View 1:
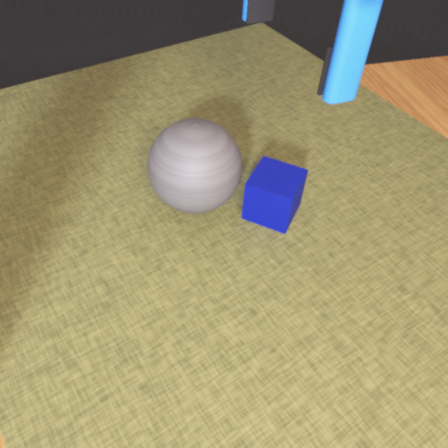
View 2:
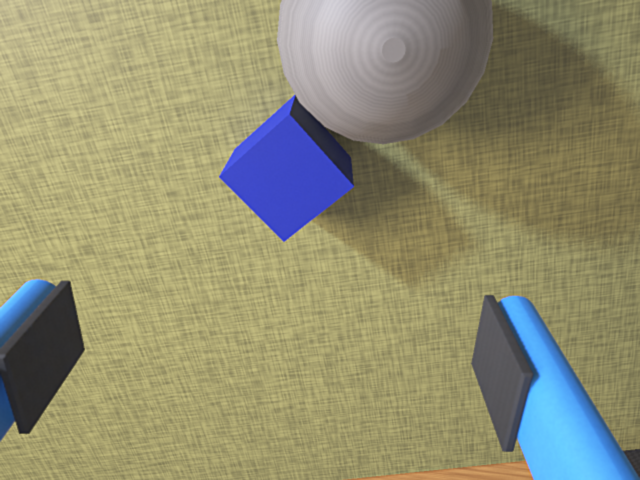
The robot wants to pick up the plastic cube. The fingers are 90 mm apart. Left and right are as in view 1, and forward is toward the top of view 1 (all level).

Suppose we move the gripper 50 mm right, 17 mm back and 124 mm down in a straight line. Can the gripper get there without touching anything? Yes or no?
Yes
